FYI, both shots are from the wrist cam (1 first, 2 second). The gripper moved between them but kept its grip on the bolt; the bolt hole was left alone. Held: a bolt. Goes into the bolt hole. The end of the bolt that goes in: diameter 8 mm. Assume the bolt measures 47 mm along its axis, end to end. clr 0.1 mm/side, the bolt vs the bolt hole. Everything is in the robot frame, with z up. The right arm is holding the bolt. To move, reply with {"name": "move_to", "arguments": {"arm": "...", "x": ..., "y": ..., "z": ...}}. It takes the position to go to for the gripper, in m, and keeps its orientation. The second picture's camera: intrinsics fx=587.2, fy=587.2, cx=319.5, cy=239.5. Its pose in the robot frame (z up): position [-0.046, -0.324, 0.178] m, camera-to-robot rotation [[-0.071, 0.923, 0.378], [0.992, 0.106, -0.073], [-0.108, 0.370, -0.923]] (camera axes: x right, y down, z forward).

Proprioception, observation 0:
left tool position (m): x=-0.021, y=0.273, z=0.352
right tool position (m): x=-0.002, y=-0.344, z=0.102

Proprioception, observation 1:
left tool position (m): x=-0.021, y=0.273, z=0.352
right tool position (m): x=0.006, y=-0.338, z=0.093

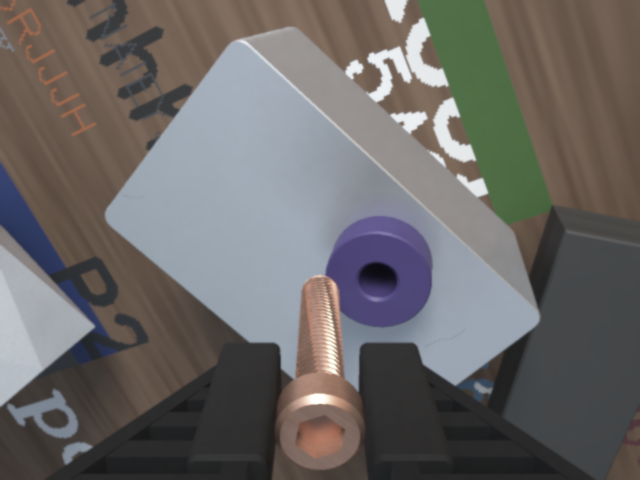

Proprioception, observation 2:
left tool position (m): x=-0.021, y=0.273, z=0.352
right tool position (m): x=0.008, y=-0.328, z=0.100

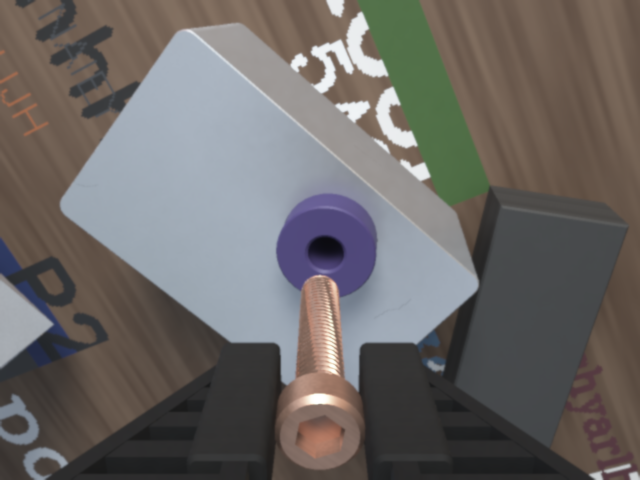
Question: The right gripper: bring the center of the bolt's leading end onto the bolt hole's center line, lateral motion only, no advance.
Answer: {"name": "move_to", "arguments": {"arm": "right", "x": 0.004, "y": -0.328, "z": 0.100}}
